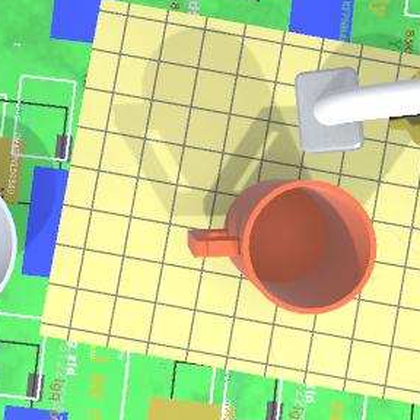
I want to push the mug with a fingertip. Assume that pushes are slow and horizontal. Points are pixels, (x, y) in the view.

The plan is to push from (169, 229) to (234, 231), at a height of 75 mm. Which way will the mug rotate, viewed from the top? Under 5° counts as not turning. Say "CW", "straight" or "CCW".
straight
